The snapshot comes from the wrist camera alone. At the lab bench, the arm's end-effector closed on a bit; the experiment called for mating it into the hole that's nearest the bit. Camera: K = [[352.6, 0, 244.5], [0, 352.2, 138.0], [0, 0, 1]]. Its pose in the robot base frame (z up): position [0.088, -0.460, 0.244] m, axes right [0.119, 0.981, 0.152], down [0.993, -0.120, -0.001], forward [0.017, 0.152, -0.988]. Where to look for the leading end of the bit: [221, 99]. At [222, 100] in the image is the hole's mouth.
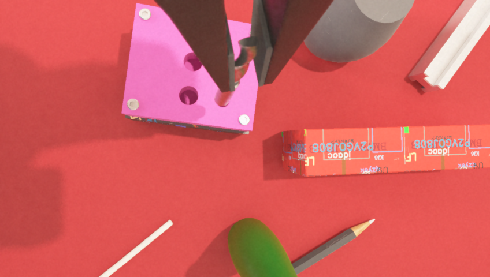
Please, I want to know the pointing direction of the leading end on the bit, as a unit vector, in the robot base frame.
[0.15, -0.07, -0.99]
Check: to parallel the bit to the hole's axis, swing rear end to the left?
yes
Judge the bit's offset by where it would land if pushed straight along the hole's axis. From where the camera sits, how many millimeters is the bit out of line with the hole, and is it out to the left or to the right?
3.3 mm, to the left
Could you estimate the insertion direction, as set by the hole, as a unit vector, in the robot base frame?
[0.00, 0.00, -1.00]
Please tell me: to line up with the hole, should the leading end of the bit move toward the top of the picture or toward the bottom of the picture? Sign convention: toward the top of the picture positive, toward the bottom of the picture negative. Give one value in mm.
2.9
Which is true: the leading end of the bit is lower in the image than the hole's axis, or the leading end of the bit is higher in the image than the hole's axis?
lower
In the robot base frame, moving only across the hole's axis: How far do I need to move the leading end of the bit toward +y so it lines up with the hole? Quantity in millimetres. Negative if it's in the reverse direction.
3.6
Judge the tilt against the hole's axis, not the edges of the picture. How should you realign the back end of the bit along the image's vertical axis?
Tilt it down
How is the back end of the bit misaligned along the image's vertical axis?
Tilted up
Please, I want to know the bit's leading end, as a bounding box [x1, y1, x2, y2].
[215, 93, 227, 105]
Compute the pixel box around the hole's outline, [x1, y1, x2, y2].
[216, 93, 229, 107]
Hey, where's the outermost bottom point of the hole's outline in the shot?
[222, 107]
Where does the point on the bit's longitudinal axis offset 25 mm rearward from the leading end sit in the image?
[229, 83]
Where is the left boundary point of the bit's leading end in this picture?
[215, 99]
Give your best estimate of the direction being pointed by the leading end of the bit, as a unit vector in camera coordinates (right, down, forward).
[-0.20, 0.16, 0.97]
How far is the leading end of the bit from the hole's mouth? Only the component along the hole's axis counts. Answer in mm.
Hard to tell from nearly end-on: about 14 to 35 mm. A side view would help.
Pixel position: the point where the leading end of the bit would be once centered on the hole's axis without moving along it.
[228, 93]
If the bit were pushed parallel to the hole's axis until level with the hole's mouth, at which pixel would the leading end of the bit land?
[216, 105]
